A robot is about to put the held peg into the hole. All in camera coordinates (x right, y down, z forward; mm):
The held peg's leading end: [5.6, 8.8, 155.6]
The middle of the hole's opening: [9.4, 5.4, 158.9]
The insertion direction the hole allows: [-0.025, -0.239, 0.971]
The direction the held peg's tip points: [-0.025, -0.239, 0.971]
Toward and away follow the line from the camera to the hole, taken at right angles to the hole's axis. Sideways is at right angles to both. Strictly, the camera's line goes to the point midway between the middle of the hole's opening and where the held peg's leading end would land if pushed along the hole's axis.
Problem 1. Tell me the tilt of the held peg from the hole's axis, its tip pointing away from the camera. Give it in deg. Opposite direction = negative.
0
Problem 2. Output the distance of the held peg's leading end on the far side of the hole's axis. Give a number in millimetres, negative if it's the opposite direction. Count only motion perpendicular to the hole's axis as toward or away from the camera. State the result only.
+1
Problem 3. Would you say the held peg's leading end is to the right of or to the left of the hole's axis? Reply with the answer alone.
Left
